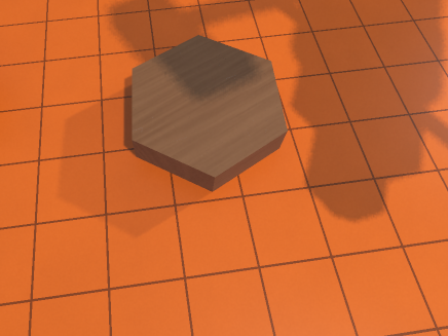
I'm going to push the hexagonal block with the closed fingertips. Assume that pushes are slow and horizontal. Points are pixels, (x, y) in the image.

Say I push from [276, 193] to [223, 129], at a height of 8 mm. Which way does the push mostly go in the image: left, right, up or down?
up

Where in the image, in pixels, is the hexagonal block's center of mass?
[204, 108]

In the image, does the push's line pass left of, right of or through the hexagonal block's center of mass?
Through it

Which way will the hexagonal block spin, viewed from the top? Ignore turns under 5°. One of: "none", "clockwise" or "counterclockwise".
none
